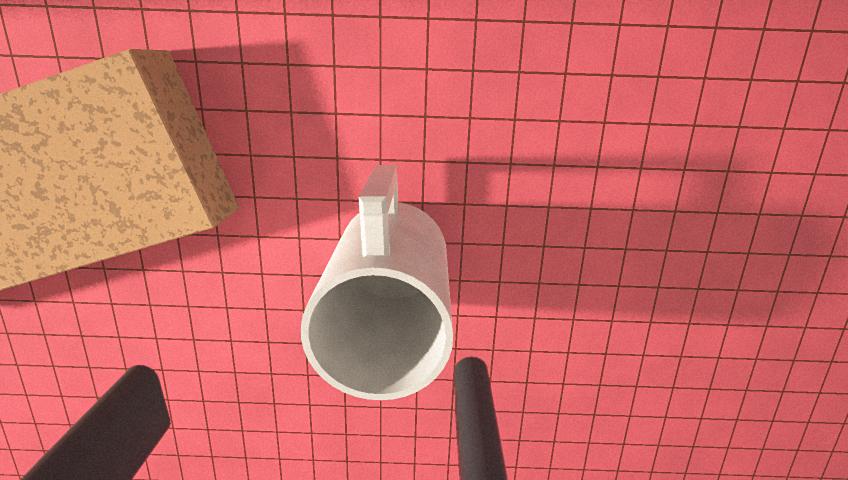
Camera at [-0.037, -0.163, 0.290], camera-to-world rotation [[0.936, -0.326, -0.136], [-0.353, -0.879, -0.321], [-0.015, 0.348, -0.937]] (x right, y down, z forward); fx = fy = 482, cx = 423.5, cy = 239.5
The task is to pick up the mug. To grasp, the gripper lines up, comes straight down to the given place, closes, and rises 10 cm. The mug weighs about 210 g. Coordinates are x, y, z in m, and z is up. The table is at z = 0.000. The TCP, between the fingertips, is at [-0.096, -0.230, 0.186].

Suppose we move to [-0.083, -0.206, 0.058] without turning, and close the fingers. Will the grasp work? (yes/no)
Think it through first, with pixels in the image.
Open fingertips: [295, 184] and [451, 179]
Their height above the table: 0.058 m
Way in: clear.
The fingers overlap it by 0.032 m from their tips.
Width at the pads: 0.011 m
Once gripped, the pads press on it head-on.
Weight: about 210 g
Center of mass: [387, 272], 0.050 m horizontally from the middle of where it's gripped
The pads can hold that.
Answer: yes

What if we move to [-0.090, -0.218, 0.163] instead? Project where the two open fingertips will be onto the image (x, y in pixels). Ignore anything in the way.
[201, 313] and [457, 306]

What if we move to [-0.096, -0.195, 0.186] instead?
[91, 289] and [406, 280]

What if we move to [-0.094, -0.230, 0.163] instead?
[207, 348] and [455, 342]

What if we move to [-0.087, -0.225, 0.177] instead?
[201, 357] and [478, 350]

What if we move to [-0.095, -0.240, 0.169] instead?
[215, 389] and [467, 383]
